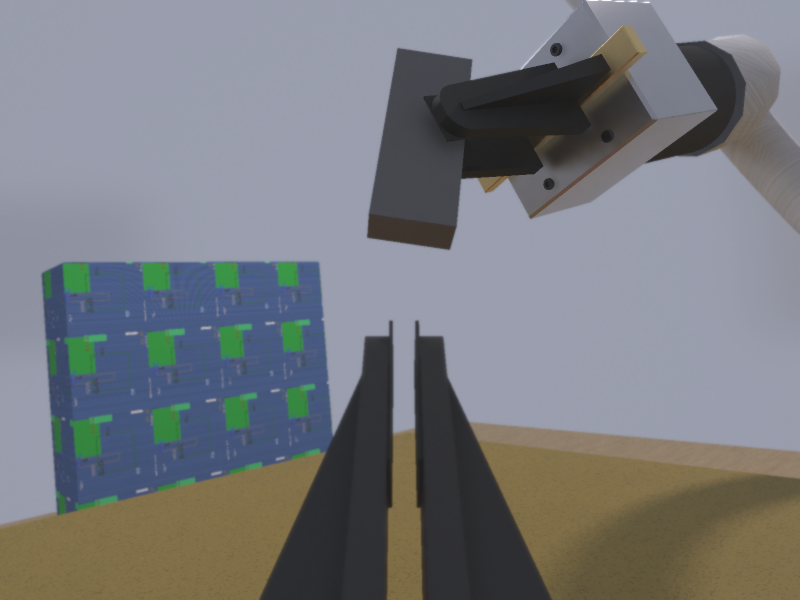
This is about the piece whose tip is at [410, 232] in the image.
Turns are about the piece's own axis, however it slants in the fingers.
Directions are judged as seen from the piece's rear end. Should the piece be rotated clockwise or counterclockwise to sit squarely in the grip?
counterclockwise
